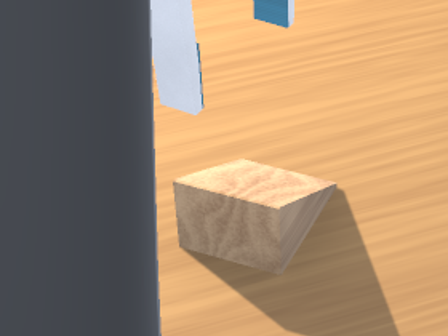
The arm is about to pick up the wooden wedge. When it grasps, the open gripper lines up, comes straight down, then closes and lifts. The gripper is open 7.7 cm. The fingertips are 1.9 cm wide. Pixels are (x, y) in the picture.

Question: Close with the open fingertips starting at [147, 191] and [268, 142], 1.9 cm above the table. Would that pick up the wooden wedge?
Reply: No
